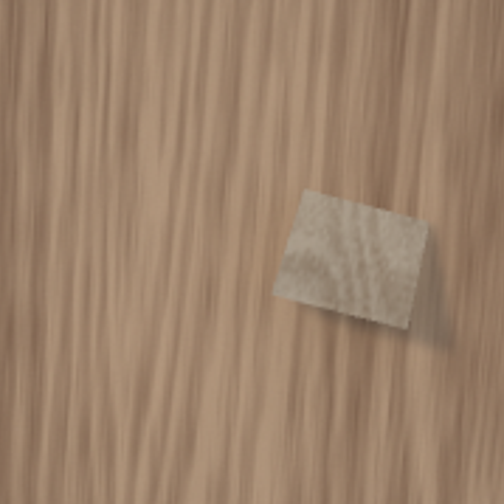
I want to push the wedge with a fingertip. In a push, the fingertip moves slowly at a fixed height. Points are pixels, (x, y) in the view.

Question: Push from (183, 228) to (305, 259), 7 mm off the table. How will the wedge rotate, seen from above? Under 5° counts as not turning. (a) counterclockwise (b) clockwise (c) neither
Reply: c
